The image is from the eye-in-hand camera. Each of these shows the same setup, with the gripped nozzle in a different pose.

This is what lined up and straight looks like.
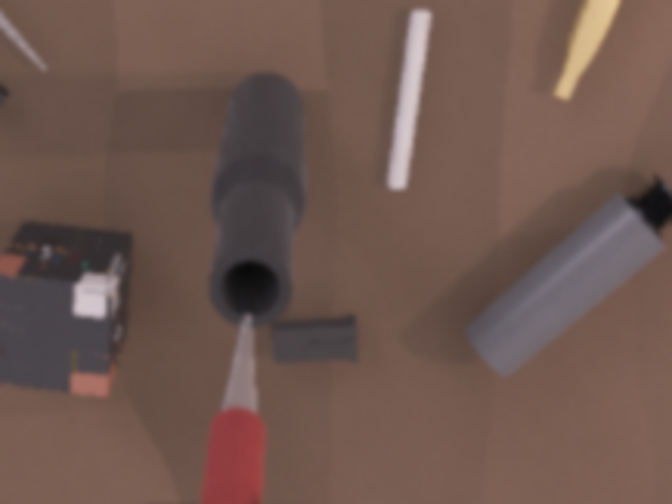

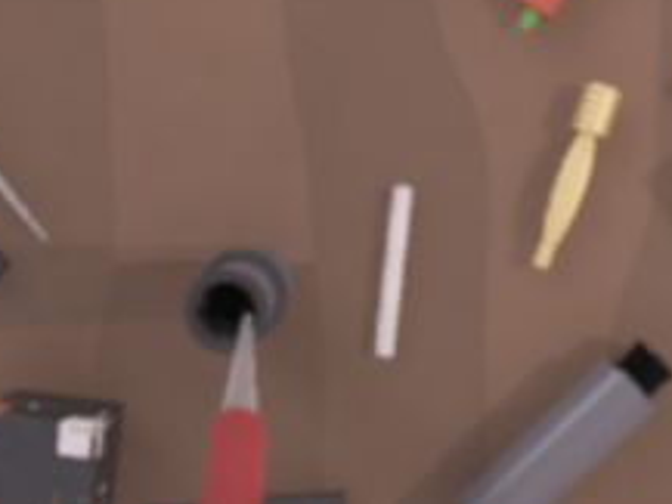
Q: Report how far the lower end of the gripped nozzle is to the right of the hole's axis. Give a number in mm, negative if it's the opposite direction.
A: 4.4
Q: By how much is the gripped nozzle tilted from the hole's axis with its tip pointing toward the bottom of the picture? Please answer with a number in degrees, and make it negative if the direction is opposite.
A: -18.1
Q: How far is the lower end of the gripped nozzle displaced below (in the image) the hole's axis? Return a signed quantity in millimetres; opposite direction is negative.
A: 0.2
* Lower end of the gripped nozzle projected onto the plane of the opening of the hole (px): [250, 312]
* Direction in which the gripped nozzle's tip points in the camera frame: [0.02, -0.46, 0.89]

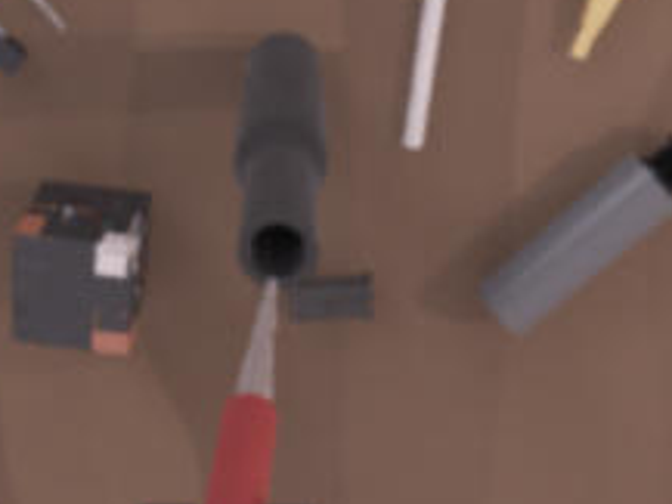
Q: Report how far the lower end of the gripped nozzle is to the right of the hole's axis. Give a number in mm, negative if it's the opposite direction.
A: -0.7
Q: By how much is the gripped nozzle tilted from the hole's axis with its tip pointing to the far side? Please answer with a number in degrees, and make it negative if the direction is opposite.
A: -3.9
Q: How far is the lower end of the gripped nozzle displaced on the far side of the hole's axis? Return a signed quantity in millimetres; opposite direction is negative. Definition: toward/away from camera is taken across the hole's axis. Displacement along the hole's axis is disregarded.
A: -3.4
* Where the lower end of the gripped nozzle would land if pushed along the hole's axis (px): [274, 233]
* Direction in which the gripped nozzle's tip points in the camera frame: [0.07, -0.55, 0.84]

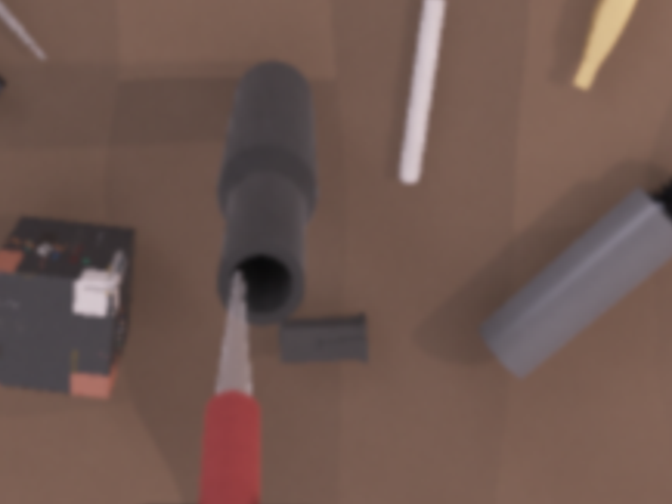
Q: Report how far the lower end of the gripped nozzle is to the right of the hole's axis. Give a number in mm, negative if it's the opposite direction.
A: -4.0
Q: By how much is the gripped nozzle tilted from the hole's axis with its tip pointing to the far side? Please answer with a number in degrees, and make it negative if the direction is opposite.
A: -6.5
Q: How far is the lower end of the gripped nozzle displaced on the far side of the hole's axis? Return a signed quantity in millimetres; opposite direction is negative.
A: -2.2
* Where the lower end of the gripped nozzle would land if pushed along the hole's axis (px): [238, 270]
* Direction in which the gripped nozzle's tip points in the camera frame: [0.00, -0.56, 0.83]
